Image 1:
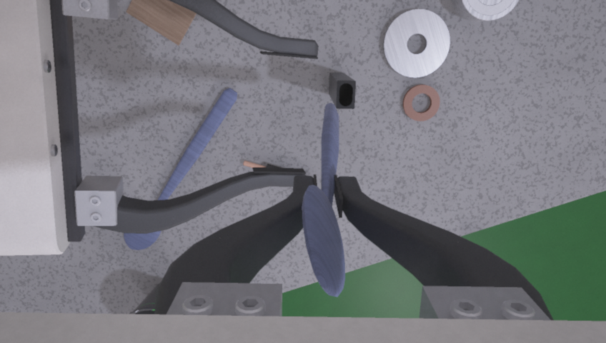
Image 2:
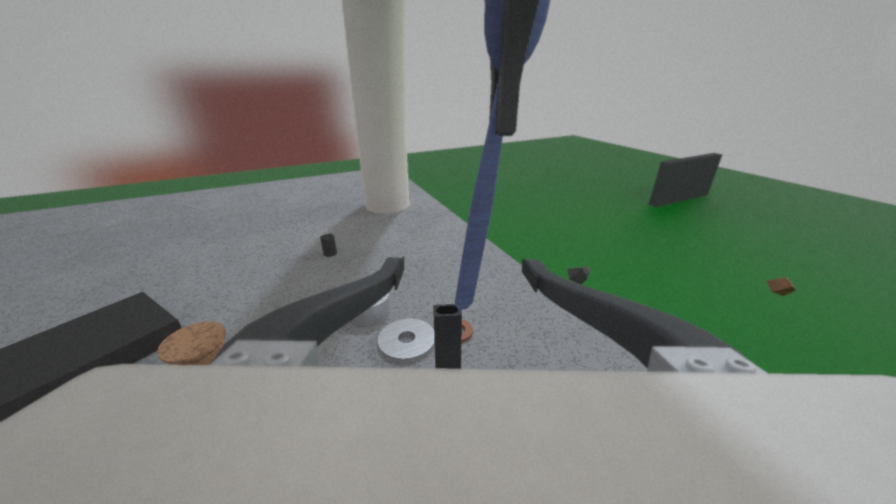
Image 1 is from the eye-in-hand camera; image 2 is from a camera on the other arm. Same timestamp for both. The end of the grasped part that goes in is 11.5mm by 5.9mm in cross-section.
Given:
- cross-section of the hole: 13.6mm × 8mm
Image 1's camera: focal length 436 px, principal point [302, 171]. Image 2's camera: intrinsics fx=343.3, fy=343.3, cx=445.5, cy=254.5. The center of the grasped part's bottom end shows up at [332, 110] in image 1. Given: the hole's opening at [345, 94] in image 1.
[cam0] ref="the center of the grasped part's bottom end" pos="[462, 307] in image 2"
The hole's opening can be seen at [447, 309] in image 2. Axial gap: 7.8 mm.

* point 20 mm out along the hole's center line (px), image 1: [349, 98]
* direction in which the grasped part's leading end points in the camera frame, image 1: [0.08, -0.39, 0.92]
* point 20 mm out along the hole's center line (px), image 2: [446, 281]
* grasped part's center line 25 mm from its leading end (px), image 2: [469, 270]
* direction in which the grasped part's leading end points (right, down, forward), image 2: [-0.11, 0.84, 0.54]
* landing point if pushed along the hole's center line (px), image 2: [462, 318]
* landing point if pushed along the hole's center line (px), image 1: [331, 108]
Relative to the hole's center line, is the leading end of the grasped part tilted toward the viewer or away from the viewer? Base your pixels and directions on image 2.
away
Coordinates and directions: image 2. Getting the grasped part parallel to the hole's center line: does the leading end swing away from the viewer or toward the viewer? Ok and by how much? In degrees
4 deg toward
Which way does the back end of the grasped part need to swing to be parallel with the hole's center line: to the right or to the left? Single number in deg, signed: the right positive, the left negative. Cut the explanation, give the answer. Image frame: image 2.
-7
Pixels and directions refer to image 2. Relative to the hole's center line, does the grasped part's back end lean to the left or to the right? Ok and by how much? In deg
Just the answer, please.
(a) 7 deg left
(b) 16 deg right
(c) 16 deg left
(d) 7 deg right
d
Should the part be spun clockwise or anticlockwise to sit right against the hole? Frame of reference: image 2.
clockwise
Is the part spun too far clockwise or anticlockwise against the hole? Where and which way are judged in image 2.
anticlockwise
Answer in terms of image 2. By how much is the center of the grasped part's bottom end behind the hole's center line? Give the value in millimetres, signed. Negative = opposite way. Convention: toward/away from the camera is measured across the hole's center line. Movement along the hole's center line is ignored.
-7.5
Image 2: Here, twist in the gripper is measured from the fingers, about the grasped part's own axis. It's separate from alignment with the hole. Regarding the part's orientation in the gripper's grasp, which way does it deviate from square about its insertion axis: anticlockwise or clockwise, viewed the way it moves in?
Anticlockwise
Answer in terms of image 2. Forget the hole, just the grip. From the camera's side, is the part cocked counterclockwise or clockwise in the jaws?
counterclockwise
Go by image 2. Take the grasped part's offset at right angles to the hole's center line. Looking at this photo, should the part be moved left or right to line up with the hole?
It should be moved left.
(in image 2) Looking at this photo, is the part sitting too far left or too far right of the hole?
It's sitting too far right.
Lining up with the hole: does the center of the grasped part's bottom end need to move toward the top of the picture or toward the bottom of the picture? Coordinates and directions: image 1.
up
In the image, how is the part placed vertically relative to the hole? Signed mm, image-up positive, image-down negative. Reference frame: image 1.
-8.1 mm
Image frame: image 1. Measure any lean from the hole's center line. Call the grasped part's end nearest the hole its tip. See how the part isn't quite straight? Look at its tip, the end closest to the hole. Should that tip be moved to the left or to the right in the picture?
Left
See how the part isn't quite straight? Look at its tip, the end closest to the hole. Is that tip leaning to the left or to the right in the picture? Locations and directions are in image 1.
Right
